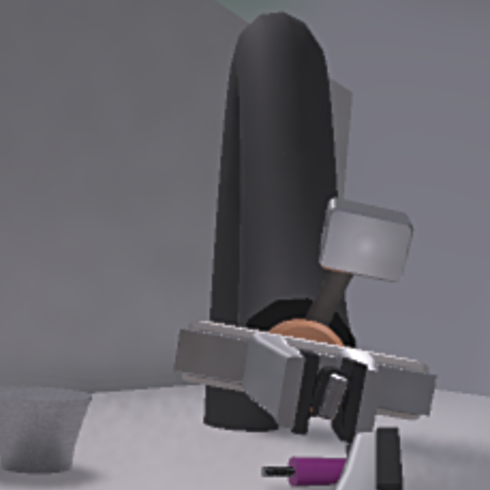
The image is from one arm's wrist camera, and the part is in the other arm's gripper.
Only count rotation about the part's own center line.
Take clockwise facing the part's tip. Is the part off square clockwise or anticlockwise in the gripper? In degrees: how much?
10 deg clockwise
